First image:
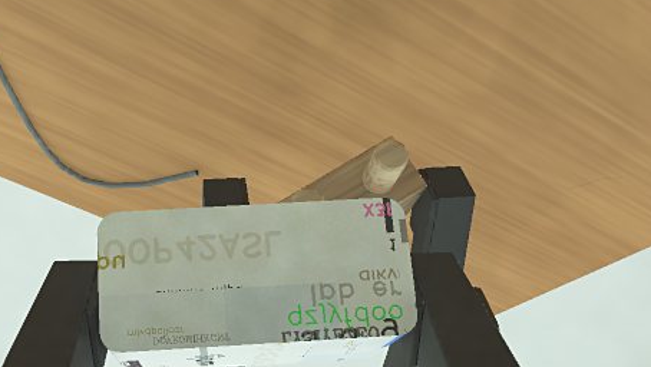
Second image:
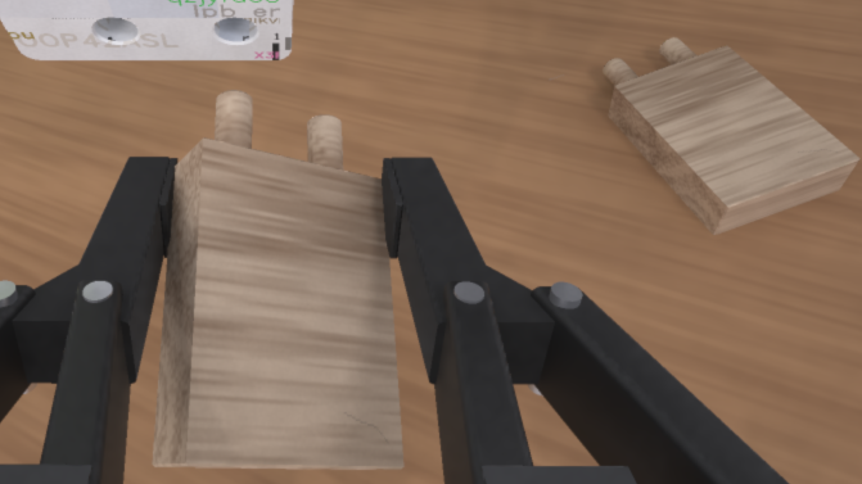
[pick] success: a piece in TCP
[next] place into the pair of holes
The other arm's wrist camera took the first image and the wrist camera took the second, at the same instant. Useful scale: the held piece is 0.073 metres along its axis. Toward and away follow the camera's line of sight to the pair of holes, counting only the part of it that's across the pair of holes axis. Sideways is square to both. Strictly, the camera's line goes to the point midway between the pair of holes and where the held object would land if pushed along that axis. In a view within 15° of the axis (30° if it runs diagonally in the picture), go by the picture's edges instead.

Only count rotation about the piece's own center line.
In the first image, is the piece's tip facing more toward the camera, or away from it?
toward

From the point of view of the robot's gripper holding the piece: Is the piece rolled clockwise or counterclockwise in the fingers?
clockwise
